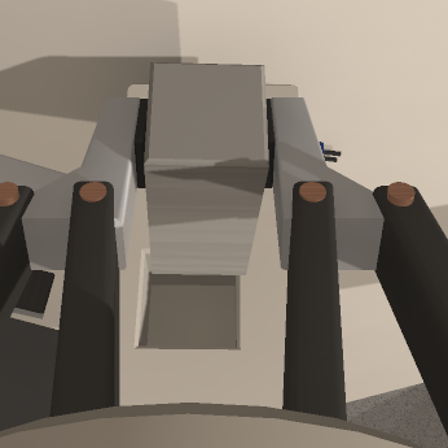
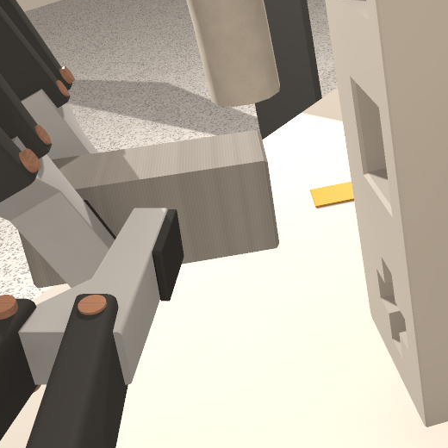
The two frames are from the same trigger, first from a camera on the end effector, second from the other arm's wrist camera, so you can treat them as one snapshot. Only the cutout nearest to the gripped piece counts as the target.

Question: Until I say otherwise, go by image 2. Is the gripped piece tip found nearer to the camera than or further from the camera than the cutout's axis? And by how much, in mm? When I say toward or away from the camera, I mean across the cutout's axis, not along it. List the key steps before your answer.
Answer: Image 2: leading end at (269, 186), cutout at (370, 144)
Image 1: leading end at (199, 231), cutout at (188, 297)
Let g be the gap along the axis, d the offset away from image 2's camera, and s the offset downward in image 2
s ≈ 5.0 mm
In image 2 it looks 26.8 mm out along the axis: 0.98 g + 0.2 d = 26.8
In image 1 it looks 4.3 mm across the axis (right is positive): 0.96 d - 0.27 s = 4.3
Solving: g = 26.1 mm, d = 5.9 mm
So: 5.9 mm further
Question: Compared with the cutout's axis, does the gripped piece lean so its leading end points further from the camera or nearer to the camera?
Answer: Nearer
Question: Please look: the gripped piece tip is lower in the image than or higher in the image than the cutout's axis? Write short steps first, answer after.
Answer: Leading end at (269, 186), cutout at (370, 144)
Gap along the axis ≈ 26.2 mm
Pushed straight in, it lands at (370, 164)
Its miss has a component of 20.0 px toward the bottom of the picture
Scale that way ≈ 3.96 px/mm
Offset = 20.0 / 3.96 = 5.1 mm
So: Lower
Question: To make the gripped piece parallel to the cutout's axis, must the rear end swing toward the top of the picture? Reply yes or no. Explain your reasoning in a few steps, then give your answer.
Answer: Leading end at (269, 186)
30 mm back along its center line: (147, 205)
If it were straight, that would be at (148, 213)
The difference has a component of 7.4 px toward the top of the picture
At about 4.1 px/mm, that's 7.4 / 4.1 = 1.8 mm
Its rear end leans asin(1.8 / 30) = 3° that way, so its leading end points toward the bottom of the picture
So: No
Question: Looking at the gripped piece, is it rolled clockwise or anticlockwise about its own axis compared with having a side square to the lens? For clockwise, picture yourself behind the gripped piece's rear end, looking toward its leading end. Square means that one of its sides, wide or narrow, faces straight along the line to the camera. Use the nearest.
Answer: Clockwise
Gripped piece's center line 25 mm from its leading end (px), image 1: (202, 186)
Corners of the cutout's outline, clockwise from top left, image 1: (144, 252), (236, 252), (236, 345), (137, 344)
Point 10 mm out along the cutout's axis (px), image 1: (187, 282)
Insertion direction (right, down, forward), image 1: [0.01, 0.61, 0.79]
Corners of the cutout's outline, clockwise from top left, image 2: (351, 80), (378, 110), (390, 212), (363, 172)
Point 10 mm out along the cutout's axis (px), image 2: (331, 152)
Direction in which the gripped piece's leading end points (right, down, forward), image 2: [0.98, -0.15, 0.15]
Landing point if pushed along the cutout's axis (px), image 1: (201, 273)
